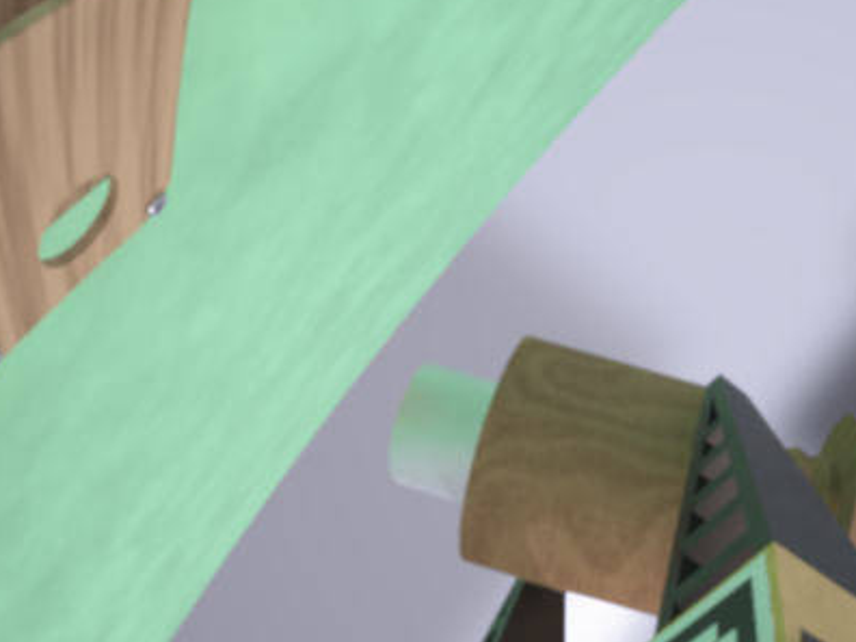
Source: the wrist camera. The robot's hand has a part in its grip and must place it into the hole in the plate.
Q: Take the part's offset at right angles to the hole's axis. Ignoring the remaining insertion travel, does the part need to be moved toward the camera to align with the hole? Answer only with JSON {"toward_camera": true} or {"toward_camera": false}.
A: {"toward_camera": false}

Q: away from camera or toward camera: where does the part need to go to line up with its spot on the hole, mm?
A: away from camera, 8.5 mm

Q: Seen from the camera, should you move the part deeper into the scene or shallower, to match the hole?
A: Deeper

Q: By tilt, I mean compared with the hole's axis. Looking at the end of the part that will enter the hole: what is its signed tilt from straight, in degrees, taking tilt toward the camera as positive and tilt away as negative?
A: -15°

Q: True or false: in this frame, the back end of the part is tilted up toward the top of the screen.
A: True

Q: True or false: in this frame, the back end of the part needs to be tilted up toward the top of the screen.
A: False

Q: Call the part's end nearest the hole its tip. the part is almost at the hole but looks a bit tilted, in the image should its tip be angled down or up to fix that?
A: its tip should be angled up.

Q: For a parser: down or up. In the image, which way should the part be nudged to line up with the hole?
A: down
